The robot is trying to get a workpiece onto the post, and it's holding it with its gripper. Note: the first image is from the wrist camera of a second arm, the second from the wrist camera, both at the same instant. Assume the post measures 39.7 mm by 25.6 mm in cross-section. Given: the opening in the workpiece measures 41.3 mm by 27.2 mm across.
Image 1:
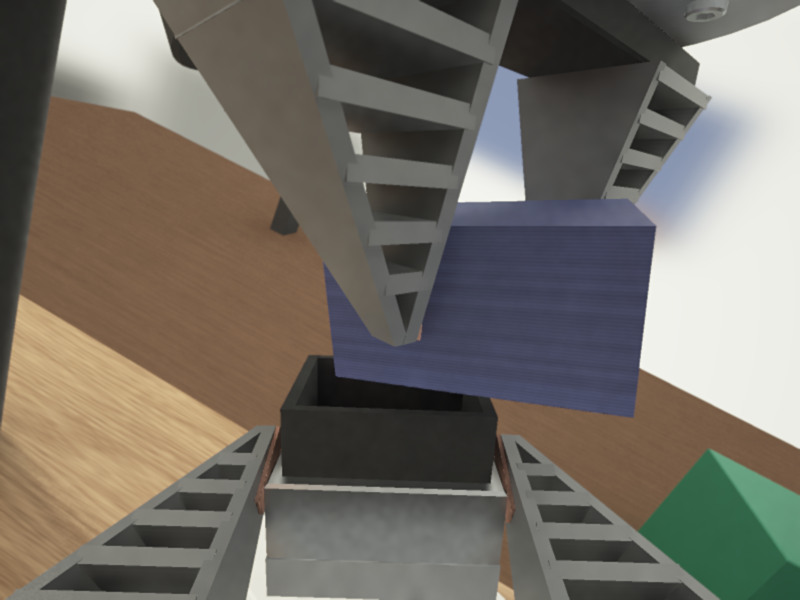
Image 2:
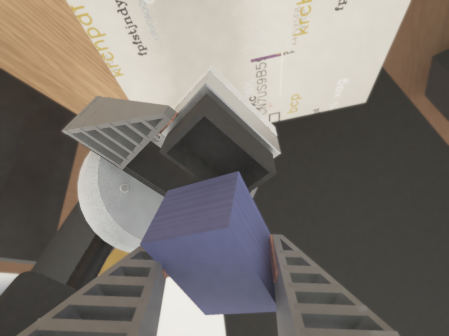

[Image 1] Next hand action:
Swing the workpiece's rear end 5° to the right and 3° further from the camera, pivoting on its leading end. Twist it 21° anticlockwise, as seen from its rear end. Shift the workpiece 17.6 mm to the left and 10.4 mm further from the camera. Then push it straight on.
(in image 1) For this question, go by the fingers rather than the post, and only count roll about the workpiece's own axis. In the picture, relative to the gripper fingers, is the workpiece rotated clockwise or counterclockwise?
It's rotated counterclockwise.
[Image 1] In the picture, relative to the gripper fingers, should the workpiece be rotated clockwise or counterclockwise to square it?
It should be rotated clockwise.
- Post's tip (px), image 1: (390, 381)
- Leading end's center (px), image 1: (485, 353)
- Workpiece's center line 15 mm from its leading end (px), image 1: (485, 271)
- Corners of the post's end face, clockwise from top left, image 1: (308, 354), (474, 361), (498, 417), (280, 409)
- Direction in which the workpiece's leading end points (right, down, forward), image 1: [0.06, 0.95, 0.30]
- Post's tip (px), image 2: (218, 163)
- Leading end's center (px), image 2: (226, 221)
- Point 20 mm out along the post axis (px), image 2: (214, 199)
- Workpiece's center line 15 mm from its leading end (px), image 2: (219, 253)
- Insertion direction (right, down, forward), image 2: [0.04, -0.60, 0.80]
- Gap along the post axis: 12.1 mm
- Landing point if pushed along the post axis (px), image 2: (227, 199)
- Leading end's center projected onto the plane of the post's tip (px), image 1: (479, 414)
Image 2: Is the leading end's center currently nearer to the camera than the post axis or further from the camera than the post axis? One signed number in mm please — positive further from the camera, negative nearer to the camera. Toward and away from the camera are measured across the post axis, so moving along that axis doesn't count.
19.9
